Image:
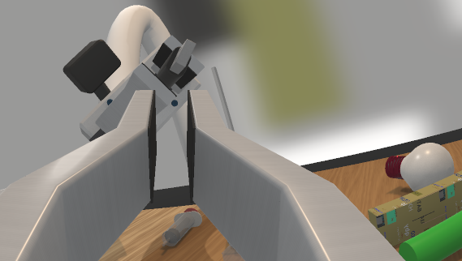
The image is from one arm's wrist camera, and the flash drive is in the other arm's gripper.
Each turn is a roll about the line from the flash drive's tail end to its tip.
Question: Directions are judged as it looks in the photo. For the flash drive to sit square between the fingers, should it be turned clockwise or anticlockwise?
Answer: Clockwise
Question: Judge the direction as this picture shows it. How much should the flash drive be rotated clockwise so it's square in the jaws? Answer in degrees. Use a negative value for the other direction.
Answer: +18
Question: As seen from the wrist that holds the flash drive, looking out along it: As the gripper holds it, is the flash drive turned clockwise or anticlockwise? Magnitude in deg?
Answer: Clockwise, 18°
